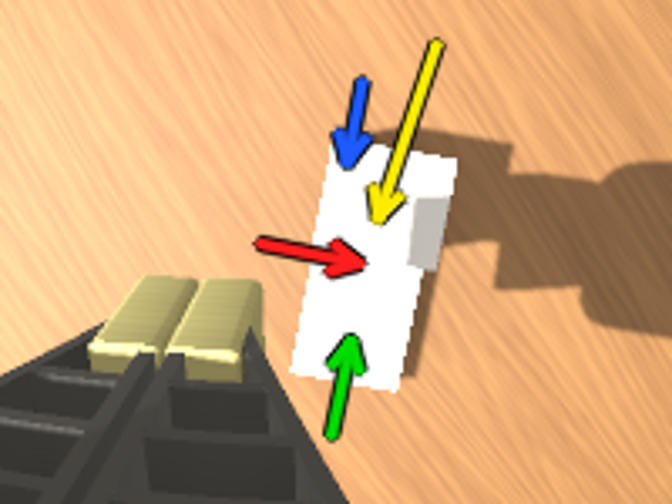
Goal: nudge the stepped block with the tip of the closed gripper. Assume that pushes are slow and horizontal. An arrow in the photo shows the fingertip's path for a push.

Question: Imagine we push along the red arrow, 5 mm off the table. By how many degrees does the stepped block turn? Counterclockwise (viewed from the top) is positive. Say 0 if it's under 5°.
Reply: 26
